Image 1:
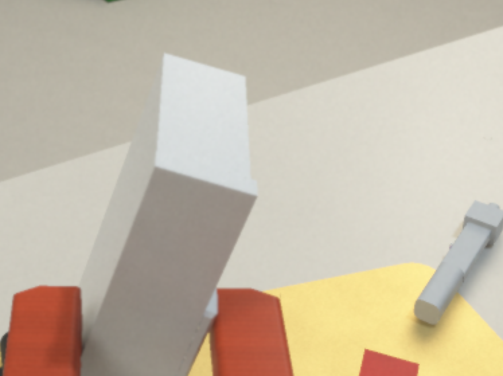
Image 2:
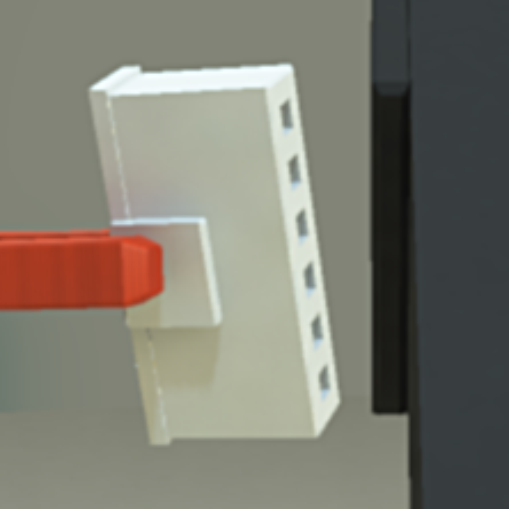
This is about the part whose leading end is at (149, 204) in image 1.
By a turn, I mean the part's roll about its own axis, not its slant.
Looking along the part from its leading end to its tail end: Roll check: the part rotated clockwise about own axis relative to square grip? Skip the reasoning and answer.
no
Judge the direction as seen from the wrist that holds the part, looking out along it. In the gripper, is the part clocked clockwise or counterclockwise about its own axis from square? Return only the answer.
clockwise
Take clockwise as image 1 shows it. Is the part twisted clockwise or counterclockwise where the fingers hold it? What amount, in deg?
clockwise, 16.9 degrees
